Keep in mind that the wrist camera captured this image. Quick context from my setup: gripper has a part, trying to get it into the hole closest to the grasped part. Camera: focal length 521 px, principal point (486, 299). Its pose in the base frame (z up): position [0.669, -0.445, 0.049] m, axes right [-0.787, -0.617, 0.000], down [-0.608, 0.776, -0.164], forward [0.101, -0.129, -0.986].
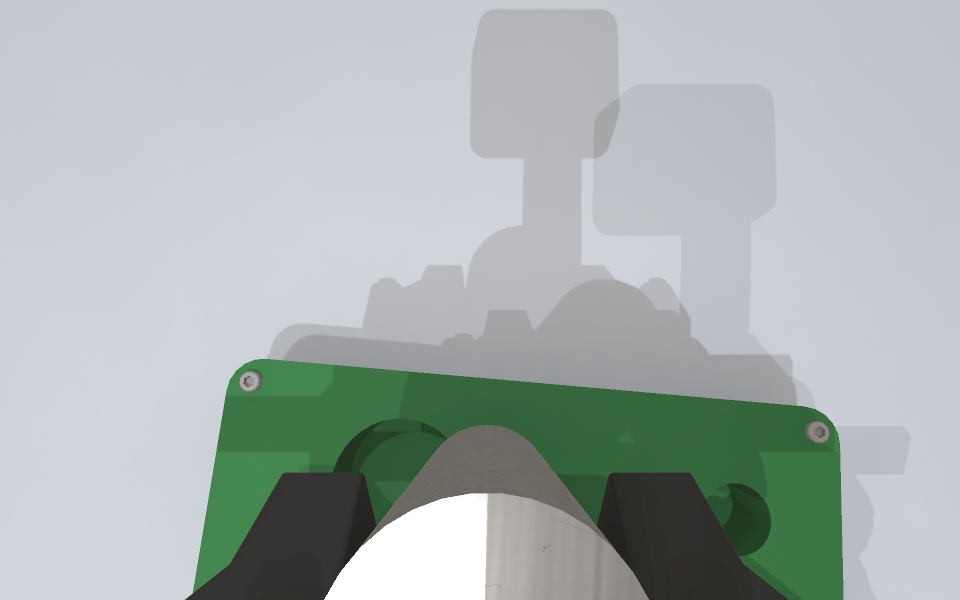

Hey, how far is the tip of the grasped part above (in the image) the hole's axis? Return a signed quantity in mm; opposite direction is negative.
0.6
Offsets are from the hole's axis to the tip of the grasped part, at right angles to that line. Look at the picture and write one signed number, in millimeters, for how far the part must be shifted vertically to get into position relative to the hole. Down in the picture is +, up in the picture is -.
+0.6 mm
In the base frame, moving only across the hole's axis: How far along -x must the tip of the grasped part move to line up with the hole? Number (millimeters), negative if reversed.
-15.2
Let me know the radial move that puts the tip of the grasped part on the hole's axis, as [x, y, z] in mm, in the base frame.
[15.2, 12.7, 0.0]
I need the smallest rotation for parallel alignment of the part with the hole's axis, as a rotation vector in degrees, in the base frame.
[0, 0, 0]
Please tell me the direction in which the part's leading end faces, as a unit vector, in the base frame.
[0.00, 0.00, -1.00]
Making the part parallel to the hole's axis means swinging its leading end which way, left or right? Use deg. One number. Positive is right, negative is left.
0
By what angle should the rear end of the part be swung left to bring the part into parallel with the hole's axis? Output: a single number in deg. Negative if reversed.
0
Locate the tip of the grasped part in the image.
(486, 490)
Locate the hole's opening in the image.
(398, 488)
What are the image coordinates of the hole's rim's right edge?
(466, 488)
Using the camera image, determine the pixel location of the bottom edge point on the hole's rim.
(396, 561)
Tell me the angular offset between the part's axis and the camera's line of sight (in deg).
11°
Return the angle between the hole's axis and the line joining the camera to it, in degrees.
14°
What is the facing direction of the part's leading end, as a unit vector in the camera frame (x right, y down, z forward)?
[0.00, 0.16, 0.99]
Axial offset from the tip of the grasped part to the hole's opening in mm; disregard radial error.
Hard to tell when looking along the axis: roughly 0 to 14 mm. A side view would help.
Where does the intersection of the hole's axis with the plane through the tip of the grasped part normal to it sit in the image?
(393, 494)
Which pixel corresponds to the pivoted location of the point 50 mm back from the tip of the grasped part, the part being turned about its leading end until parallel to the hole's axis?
(486, 573)
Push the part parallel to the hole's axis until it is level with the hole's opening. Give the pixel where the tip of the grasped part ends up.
(486, 485)
